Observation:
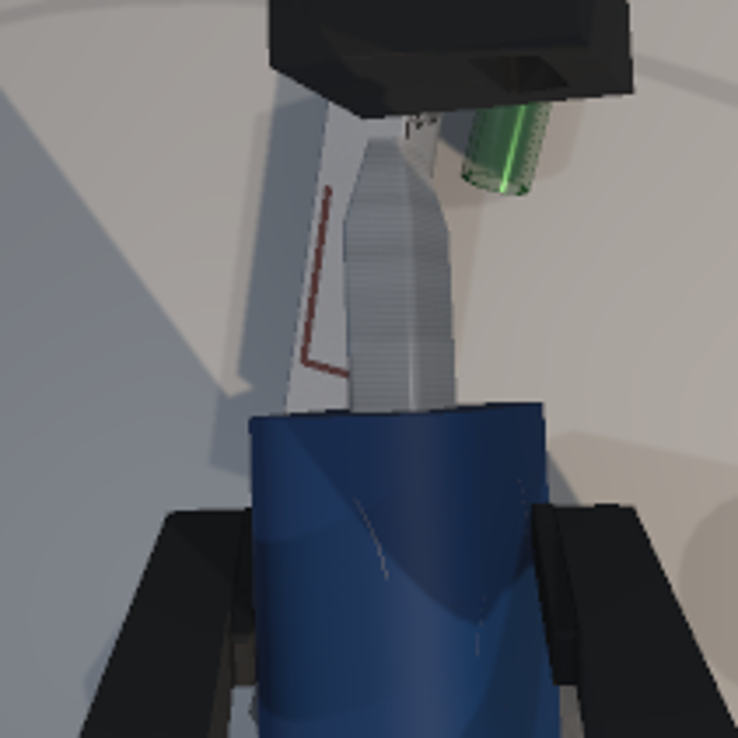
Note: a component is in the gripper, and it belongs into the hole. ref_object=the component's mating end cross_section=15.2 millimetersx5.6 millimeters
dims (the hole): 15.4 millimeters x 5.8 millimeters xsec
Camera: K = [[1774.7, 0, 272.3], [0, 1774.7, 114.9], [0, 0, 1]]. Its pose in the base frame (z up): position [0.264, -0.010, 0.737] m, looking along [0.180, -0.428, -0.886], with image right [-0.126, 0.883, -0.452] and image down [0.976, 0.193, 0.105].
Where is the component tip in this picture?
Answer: (395, 142)
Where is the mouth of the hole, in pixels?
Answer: (522, 74)
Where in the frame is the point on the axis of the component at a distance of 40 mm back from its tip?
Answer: (416, 634)
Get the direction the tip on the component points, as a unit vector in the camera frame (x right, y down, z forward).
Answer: [-0.03, -0.99, 0.15]
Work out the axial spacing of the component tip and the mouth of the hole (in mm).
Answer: 6 mm
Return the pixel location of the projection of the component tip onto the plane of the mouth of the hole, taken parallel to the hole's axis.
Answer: (393, 73)
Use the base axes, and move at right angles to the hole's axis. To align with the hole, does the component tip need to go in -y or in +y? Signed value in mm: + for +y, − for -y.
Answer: +9
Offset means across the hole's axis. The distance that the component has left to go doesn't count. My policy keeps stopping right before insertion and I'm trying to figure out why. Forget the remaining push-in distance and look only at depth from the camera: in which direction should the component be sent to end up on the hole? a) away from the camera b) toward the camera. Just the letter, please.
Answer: a
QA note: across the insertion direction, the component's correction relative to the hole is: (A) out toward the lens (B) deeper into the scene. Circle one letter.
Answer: B
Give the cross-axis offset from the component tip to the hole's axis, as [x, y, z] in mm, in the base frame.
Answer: [-1.1, 9.2, -6.1]
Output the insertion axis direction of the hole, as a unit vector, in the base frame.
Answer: [-0.92, -0.29, -0.27]
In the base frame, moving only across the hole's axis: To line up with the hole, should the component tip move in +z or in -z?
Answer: -z
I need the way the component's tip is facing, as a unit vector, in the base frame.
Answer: [-0.93, -0.28, -0.22]
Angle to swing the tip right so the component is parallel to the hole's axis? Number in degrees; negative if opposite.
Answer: 0
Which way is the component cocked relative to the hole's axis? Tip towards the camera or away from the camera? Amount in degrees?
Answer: towards, 3 degrees
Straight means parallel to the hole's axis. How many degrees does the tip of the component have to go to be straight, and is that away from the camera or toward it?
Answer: 3°, away from the camera
